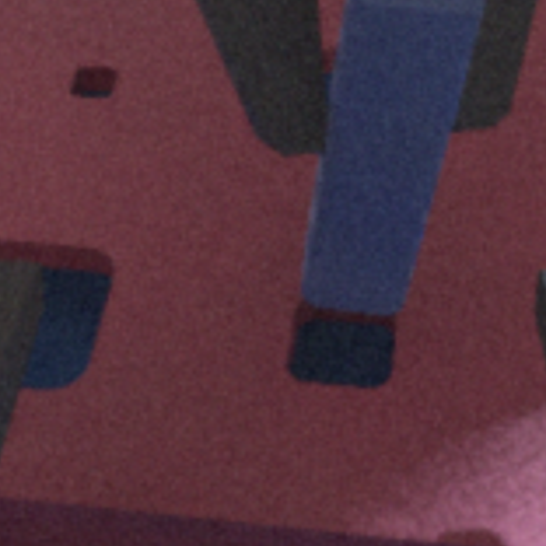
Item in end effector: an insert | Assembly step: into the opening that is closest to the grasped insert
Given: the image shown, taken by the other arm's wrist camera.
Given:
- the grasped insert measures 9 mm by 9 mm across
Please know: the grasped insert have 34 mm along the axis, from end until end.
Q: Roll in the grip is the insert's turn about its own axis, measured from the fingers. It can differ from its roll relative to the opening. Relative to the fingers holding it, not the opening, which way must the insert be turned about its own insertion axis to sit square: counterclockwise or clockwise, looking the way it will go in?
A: Counterclockwise

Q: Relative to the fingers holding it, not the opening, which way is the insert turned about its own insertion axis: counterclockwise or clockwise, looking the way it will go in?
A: Clockwise

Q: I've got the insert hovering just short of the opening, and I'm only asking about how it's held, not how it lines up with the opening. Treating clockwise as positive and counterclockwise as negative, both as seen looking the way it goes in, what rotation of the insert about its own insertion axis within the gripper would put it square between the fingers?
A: -20°

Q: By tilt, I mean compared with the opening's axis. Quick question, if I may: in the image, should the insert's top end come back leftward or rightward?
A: It should come back 7° leftward.

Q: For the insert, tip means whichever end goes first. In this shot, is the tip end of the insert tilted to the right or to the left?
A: It's tilted to the left.

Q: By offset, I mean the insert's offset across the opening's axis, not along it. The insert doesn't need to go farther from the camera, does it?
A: No, it doesn't.

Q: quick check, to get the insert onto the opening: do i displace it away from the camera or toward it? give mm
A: toward the camera, 3.5 mm

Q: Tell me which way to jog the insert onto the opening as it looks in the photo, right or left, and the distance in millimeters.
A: Left, 1.1 millimeters
